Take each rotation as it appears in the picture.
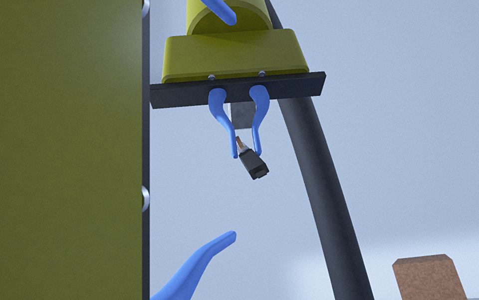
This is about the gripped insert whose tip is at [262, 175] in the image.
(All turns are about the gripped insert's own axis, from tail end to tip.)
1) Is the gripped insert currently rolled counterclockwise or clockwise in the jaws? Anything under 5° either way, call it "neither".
counterclockwise
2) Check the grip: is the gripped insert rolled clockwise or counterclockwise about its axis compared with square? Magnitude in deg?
counterclockwise, 22°
